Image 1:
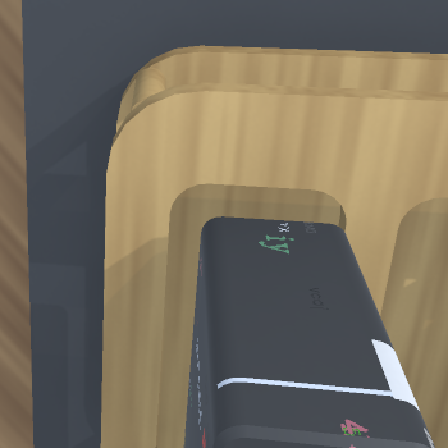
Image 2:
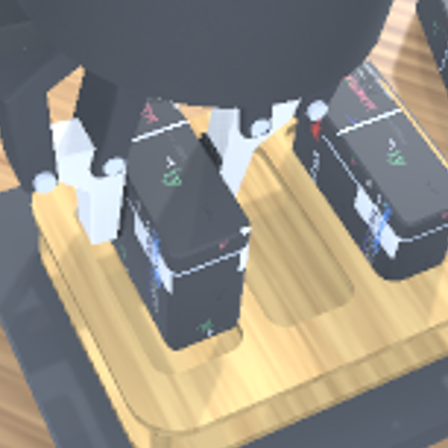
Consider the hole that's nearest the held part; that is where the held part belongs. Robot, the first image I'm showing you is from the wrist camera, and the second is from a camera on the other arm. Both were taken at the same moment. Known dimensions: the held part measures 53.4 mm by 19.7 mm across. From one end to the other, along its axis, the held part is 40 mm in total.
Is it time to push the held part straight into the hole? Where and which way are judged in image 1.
Yes. It's lined up and straight, so slide it straight in.
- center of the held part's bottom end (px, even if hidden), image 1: [255, 371]
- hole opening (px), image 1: [241, 352]
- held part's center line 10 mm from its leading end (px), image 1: [262, 419]
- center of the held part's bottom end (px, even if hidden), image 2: [161, 258]
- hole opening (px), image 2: [155, 272]
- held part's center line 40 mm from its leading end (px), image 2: [161, 155]
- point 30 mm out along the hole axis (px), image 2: [155, 200]
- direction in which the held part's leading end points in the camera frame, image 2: [0.00, 0.50, 0.86]
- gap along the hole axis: 4.7 mm
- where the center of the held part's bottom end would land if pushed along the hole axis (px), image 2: [161, 268]
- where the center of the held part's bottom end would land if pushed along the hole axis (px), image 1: [252, 351]
